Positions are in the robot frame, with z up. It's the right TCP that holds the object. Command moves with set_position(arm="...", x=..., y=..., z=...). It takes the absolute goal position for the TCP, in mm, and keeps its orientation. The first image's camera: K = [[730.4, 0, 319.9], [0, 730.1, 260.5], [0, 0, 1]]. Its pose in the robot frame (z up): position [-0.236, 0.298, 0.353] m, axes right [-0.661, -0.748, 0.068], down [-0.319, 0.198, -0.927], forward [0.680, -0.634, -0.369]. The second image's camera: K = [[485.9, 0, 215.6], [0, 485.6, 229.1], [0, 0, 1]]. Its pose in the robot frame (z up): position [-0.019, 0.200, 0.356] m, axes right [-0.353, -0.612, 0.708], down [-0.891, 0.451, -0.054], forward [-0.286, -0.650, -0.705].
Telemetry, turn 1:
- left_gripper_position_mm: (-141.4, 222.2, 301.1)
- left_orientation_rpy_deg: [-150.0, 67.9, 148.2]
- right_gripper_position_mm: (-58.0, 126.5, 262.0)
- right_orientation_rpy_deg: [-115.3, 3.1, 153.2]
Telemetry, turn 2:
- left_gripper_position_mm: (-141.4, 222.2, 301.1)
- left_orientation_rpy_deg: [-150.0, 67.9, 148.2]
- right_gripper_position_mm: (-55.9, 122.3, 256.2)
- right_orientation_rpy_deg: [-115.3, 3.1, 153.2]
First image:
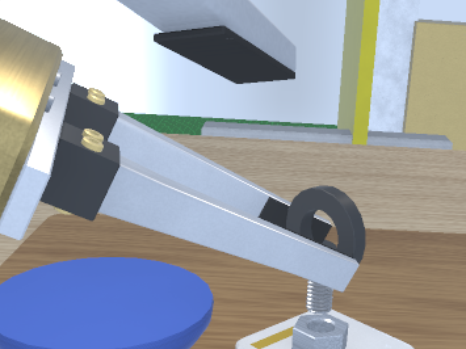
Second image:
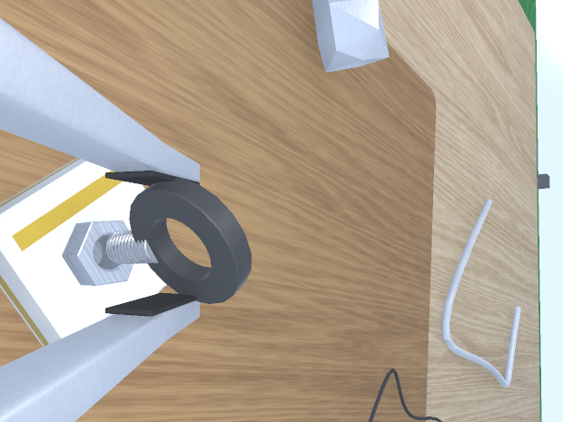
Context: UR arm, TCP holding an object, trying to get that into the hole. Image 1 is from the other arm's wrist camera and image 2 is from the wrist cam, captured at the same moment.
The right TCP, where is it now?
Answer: (-55.9, 122.3, 256.2)
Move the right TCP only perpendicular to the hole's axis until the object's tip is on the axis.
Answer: set_position(arm="right", x=-57.5, y=122.0, z=256.2)
